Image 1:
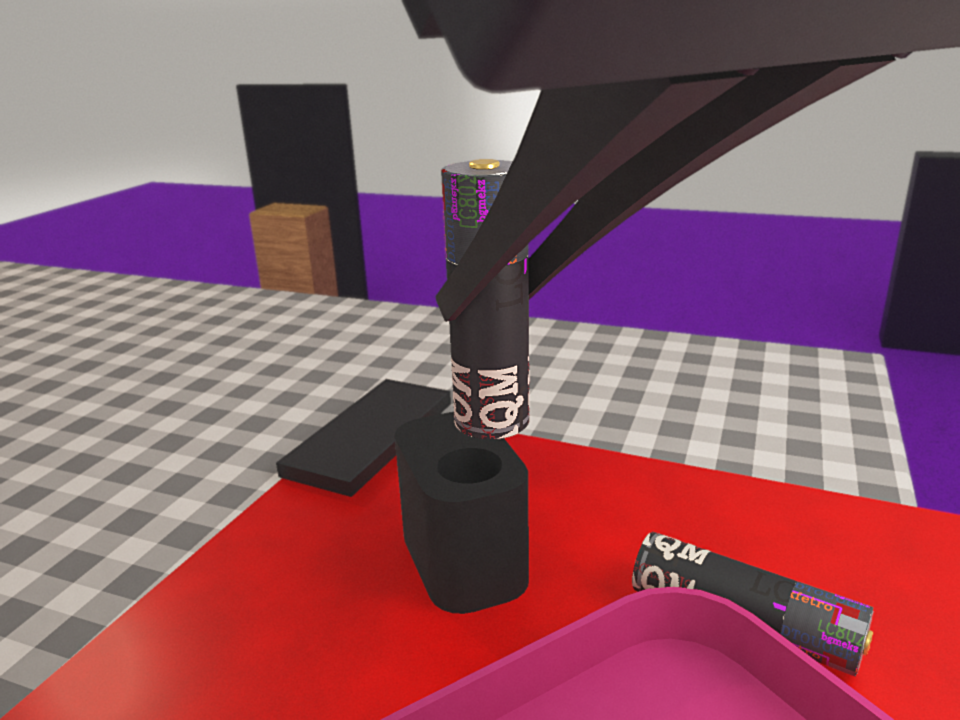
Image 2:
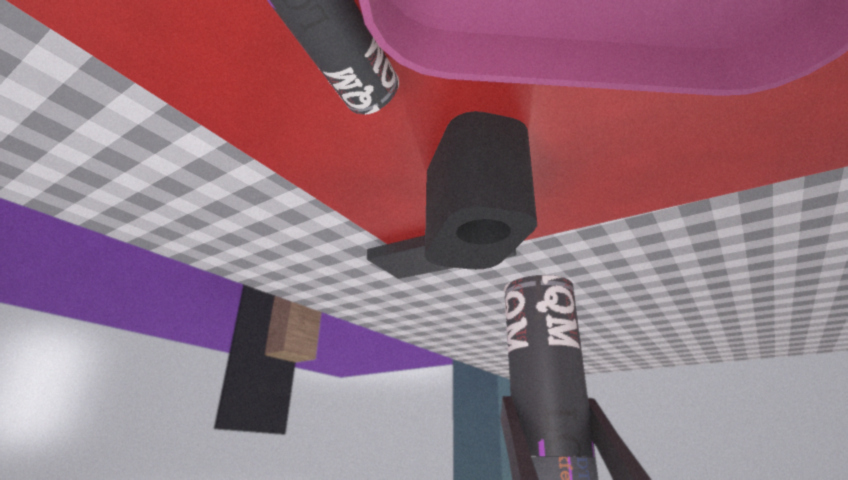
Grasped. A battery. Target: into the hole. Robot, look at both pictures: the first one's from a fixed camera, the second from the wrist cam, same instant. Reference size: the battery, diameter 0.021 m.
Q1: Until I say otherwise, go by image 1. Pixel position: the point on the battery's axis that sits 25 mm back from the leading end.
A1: (489, 338)

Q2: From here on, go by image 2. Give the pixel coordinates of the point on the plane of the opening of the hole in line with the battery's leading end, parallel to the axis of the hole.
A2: (529, 190)

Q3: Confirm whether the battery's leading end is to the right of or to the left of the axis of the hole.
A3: right

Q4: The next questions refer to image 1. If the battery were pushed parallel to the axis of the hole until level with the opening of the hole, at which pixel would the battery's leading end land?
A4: (495, 524)

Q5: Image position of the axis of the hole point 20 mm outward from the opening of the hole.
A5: (467, 412)

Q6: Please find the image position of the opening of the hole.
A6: (469, 465)

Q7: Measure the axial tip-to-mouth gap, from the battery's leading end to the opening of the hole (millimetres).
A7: 35 mm

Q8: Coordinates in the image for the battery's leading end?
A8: (492, 420)

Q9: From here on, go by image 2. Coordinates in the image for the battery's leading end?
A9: (538, 286)

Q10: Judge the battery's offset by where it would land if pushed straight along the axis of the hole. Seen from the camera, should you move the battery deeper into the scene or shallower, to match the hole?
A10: Deeper

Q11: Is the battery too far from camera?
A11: No

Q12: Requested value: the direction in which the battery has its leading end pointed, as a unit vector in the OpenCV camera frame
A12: [0.01, -0.90, 0.44]

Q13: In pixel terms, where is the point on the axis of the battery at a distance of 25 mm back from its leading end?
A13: (545, 368)

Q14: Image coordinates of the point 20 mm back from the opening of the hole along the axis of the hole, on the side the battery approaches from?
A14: (485, 278)

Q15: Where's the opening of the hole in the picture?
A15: (483, 232)

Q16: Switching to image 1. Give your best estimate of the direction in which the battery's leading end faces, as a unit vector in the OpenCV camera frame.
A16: [0.03, 0.91, 0.42]
